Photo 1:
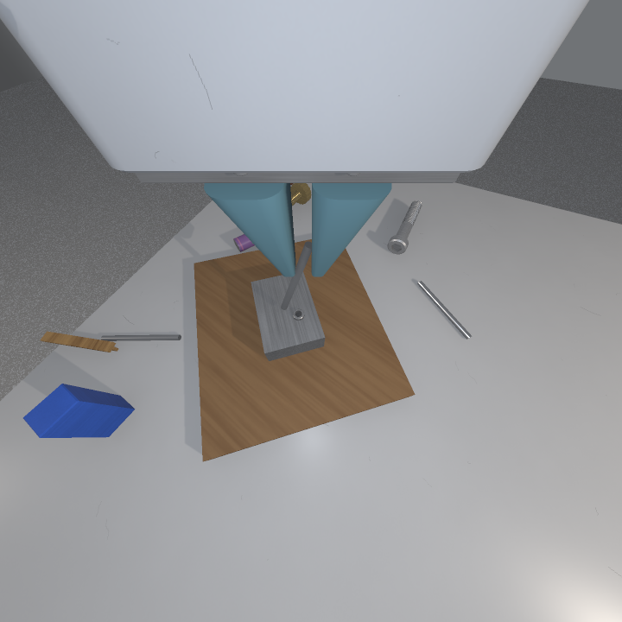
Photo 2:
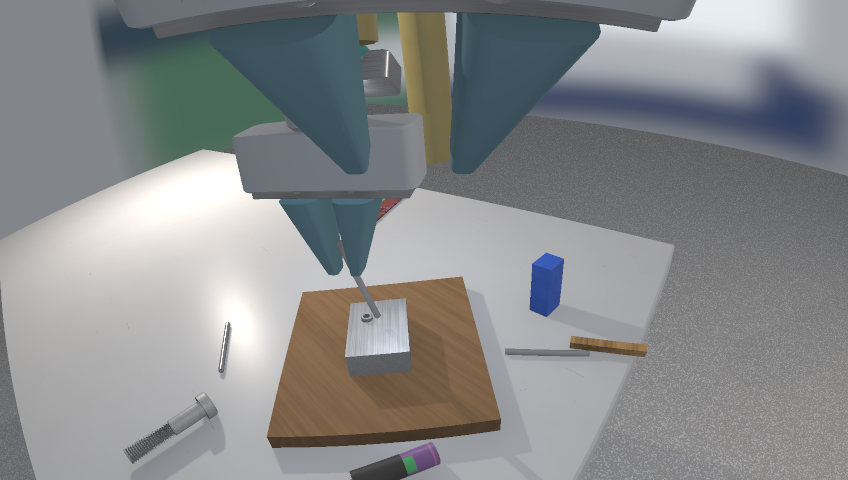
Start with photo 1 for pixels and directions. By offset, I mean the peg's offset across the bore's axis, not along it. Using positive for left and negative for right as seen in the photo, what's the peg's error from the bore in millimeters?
+9.4 mm
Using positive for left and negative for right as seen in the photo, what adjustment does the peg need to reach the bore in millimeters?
-9.4 mm
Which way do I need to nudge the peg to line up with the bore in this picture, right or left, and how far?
Right, 9.4 mm
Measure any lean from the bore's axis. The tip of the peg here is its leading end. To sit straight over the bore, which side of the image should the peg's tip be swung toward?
Right
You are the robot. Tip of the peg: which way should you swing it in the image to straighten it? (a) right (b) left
a
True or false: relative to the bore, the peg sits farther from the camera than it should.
True
